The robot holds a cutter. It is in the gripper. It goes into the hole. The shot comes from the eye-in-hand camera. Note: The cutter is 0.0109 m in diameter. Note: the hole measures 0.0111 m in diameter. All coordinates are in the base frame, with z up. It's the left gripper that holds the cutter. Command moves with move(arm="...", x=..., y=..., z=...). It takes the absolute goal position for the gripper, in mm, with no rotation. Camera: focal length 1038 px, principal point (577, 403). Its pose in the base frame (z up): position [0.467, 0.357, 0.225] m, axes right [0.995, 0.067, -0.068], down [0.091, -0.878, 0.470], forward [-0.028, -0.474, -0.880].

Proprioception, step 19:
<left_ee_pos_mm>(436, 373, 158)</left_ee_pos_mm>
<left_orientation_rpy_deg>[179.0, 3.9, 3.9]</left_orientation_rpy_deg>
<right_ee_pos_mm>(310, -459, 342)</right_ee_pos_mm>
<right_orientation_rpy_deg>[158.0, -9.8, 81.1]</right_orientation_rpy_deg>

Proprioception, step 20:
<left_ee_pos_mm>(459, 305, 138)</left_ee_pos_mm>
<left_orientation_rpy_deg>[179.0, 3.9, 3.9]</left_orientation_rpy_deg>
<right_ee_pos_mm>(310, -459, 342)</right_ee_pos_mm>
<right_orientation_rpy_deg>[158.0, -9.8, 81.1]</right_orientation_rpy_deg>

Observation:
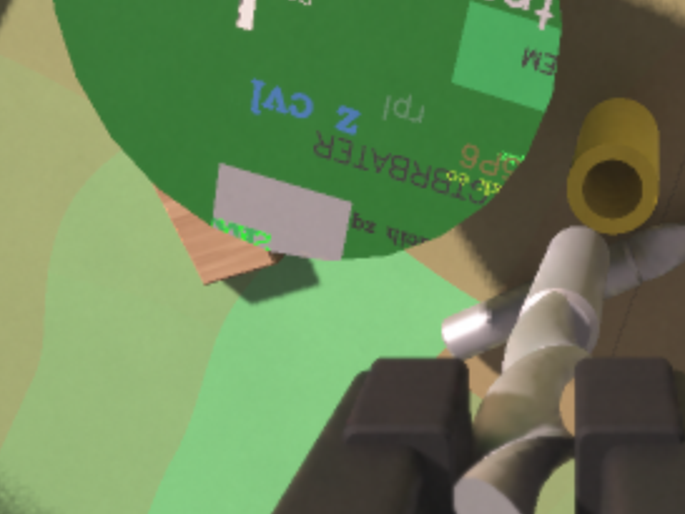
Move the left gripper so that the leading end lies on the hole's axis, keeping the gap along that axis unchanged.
move(arm="left", x=464, y=313, z=138)
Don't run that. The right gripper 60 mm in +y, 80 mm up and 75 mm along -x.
move(arm="right", x=235, y=-399, z=422)
